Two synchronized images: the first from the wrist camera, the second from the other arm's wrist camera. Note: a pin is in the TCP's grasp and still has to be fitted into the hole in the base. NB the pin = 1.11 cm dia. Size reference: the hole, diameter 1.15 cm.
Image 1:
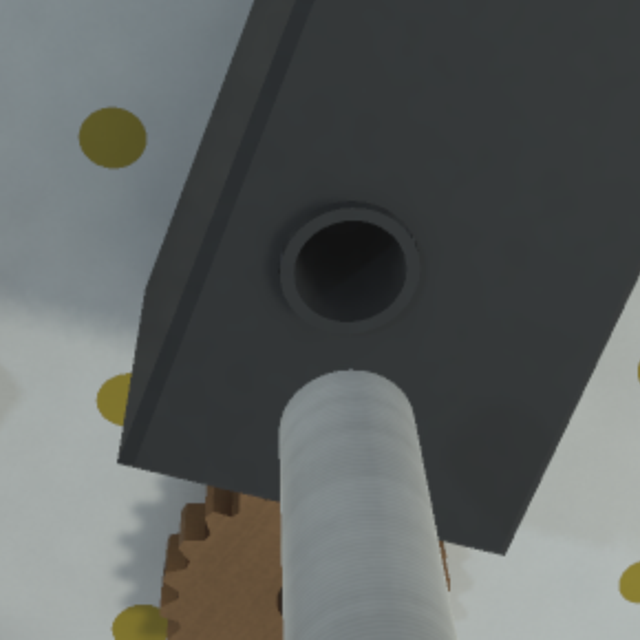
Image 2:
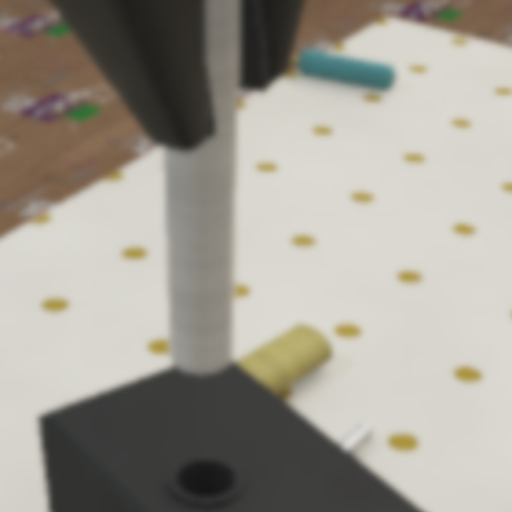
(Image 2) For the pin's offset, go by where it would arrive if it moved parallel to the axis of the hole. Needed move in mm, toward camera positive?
-2.1 mm
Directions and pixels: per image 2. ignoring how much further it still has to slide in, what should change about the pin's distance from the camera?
make it farther
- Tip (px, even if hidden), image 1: [347, 424]
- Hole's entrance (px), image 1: [350, 271]
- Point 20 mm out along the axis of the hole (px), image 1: [366, 372]
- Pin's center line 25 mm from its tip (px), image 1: [369, 634]
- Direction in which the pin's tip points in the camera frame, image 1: [-0.18, -0.33, 0.92]
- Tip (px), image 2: [201, 358]
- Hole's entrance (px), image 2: [206, 478]
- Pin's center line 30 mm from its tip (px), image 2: [200, 186]
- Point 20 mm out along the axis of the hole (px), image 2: [206, 388]
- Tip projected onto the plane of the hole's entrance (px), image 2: [201, 485]
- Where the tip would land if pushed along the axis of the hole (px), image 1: [328, 277]
